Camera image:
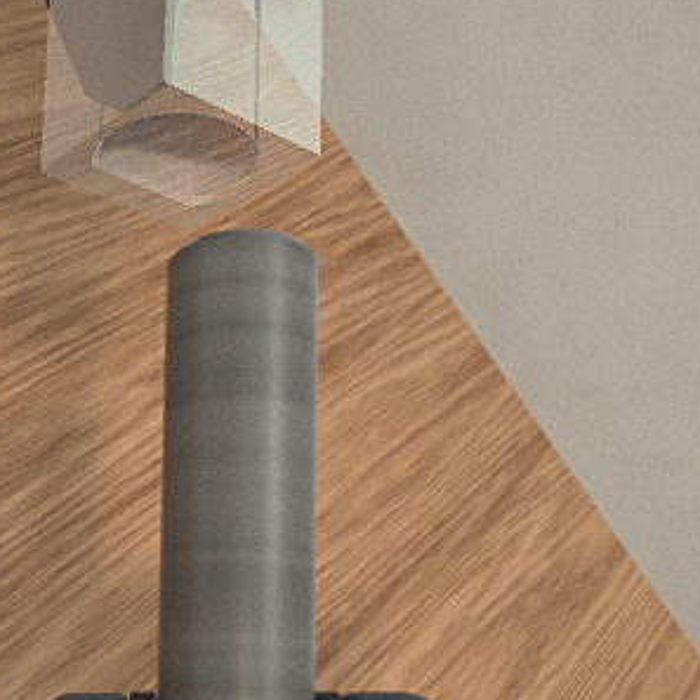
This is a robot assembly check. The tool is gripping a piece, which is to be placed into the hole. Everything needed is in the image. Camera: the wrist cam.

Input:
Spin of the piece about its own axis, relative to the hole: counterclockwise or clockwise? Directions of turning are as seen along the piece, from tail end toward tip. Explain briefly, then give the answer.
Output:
Across its tip, its midline runs from x=185, y=244 to x=295, y=267
Matched to the hole, that would run from x=193, y=239 to x=287, y=271
So it's rolled about 11° counterclockwise
So: Counterclockwise
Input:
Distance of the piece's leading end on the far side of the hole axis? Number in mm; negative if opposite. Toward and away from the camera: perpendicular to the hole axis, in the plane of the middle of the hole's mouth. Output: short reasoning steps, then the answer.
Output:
Tip at x=241, y=256, hole at x=177, y=164
Gap along the axis ≈ 12.1 mm
Pushed straight in, it lands at x=244, y=131
Its miss has a component of 31.1 px closer to the camera
Scale that way ≈ 5.87 px/mm
Offset = 31.1 / 5.87 = 5.3 mm
So: -5.3
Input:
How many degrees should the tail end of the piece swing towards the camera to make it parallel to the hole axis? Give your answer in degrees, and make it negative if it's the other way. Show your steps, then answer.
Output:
Tip at x=241, y=256
30 mm back along its center line: x=236, y=590
If it were straight, that would be at x=234, y=587
The difference has a component of 3.5 px farther from the camera
At about 2.19 px/mm, that's 3.5 / 2.19 = 1.6 mm
Its tail end leans asin(1.6 / 30) = 3° that way, so its tip points closer to the camera
So: 3
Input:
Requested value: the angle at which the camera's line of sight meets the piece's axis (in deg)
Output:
67
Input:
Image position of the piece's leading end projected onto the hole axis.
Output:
x=173, y=282
